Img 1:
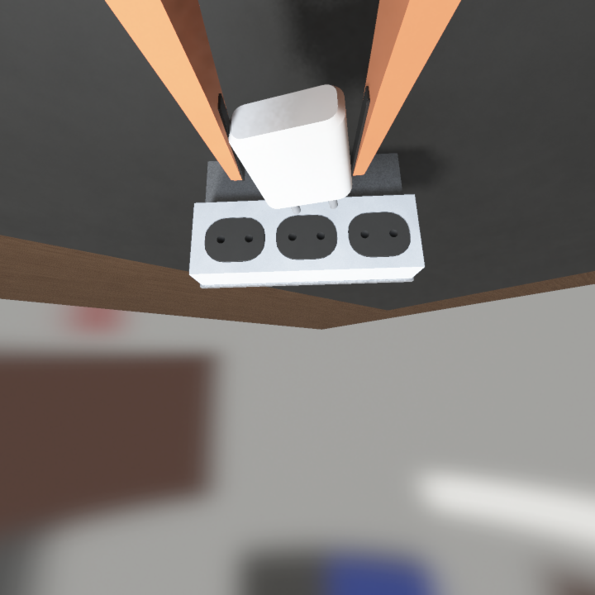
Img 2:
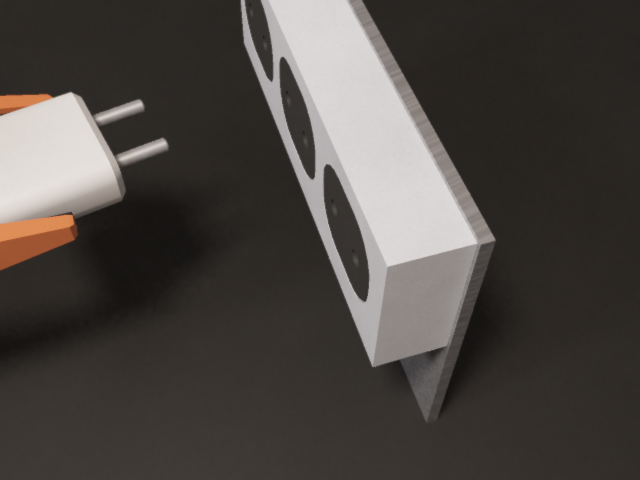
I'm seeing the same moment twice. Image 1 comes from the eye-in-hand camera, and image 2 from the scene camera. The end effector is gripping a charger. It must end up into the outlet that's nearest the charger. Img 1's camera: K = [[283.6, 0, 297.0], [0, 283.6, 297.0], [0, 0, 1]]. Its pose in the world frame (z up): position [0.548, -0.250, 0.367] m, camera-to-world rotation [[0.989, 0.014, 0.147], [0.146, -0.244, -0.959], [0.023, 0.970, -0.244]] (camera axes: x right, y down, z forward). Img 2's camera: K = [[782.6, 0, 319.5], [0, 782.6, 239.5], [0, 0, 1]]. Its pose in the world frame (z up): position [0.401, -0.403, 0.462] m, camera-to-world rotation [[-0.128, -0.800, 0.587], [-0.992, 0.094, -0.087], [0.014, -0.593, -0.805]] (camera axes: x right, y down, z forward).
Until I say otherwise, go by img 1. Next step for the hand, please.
Tilt the charger's tail end 12 degrees to the right, pivoting on its tip. Move the charger 4.6 mm to the left and 6.1 mm away from the viewer. Then guide it straight in.
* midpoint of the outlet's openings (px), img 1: [306, 236]
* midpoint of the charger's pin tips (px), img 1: [315, 208]
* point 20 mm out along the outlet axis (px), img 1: [306, 221]
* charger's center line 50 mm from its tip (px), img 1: [289, 132]
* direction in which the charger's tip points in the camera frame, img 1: [0.24, 0.22, 0.95]
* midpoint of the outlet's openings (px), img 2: [296, 118]
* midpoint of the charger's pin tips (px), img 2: [154, 124]
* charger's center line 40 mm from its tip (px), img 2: [26, 170]
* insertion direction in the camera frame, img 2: [0.95, -0.24, 0.19]
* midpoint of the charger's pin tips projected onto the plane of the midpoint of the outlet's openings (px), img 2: [292, 95]
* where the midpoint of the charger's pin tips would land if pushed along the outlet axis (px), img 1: [313, 245]

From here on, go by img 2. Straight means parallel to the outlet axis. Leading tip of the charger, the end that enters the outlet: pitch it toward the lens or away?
Toward the lens
